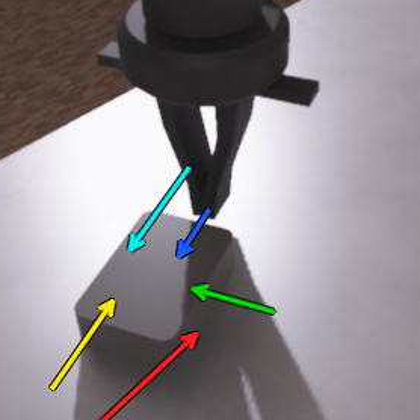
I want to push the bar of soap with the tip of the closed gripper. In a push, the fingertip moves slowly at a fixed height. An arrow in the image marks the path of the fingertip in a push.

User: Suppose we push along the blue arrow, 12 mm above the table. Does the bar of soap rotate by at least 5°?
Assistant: No
